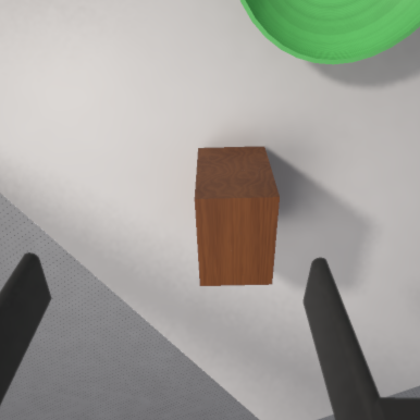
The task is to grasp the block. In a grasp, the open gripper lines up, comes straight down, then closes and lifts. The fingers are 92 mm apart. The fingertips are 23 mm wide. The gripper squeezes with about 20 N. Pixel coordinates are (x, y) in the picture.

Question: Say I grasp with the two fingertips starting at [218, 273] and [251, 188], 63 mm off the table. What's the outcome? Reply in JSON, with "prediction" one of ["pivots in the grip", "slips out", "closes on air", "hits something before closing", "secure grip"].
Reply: {"prediction": "hits something before closing"}
